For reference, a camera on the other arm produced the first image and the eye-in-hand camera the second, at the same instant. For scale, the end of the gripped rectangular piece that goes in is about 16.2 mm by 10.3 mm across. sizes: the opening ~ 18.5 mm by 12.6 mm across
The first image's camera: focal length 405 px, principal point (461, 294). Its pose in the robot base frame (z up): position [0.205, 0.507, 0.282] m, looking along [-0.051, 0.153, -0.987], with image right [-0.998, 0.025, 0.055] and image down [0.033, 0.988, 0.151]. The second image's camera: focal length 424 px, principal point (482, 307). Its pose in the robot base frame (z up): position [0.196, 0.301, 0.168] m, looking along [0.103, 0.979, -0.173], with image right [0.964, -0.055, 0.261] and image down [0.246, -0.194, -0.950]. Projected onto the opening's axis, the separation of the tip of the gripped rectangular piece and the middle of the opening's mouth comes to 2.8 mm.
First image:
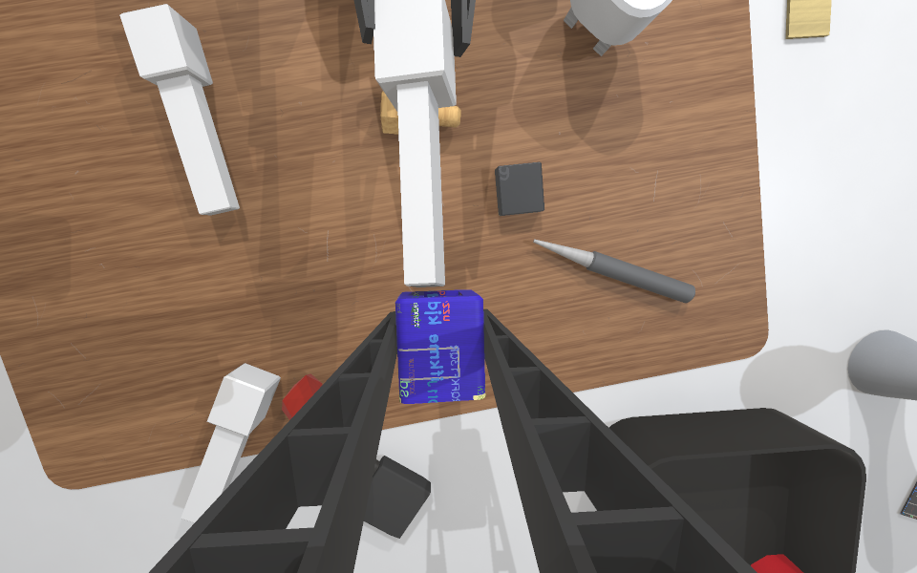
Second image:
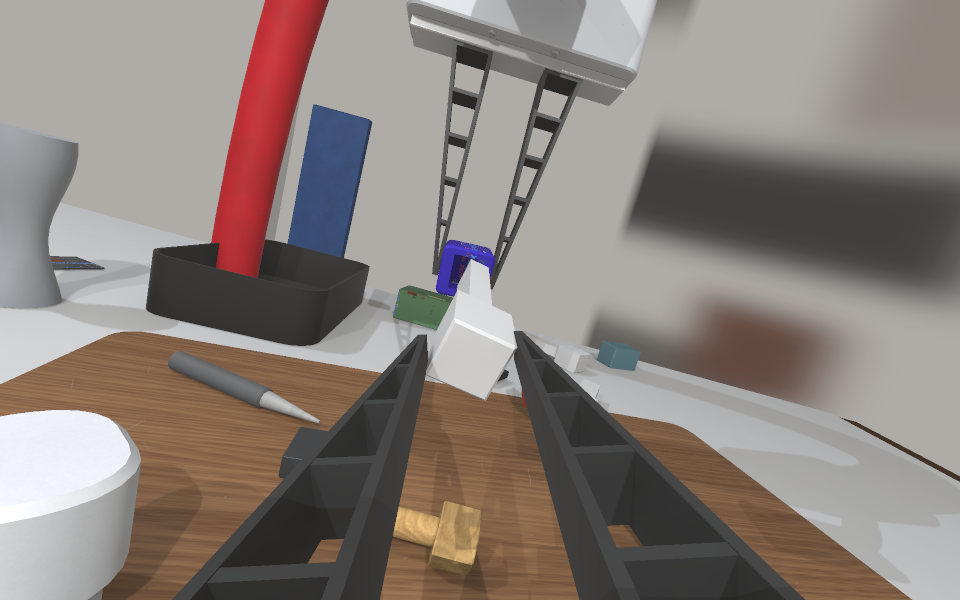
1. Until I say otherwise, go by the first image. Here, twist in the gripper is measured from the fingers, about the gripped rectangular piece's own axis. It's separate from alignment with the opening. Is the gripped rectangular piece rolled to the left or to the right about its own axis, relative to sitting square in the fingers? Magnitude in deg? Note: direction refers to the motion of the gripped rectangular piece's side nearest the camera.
Left, 28°

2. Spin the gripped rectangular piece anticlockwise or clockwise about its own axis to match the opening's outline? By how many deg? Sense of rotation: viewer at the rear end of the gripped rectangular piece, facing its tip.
Anticlockwise, 14°

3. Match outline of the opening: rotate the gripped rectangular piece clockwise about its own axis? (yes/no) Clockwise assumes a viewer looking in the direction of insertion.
No

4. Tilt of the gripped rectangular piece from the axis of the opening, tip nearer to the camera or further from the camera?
Nearer

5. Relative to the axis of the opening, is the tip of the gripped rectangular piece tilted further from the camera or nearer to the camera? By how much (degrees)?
Nearer, 7°

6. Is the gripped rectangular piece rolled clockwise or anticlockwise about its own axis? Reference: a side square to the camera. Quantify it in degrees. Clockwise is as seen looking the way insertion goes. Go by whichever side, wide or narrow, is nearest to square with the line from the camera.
Clockwise, 14°

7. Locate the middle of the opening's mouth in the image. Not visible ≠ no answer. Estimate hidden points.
(442, 293)

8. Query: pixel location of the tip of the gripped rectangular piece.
(425, 286)

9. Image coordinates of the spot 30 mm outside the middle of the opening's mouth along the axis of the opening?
(439, 205)

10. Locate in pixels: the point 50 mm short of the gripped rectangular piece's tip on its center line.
(420, 141)

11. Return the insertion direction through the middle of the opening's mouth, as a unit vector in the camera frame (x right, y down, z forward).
[0.03, 0.99, 0.10]

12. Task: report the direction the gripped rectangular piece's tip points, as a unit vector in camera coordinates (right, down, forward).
[0.04, 1.00, -0.03]

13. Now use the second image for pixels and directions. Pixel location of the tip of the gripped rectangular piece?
(473, 276)

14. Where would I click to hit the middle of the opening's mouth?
(462, 273)

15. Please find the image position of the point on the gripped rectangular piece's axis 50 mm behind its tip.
(472, 310)

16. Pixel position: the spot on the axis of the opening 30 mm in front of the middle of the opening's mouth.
(462, 284)

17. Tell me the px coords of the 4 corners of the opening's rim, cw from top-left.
(454, 254), (477, 259), (470, 292), (447, 287)

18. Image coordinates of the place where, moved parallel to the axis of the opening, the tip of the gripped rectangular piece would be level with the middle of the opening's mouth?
(472, 275)

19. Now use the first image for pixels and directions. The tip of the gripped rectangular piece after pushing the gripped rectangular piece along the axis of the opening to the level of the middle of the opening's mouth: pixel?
(426, 294)
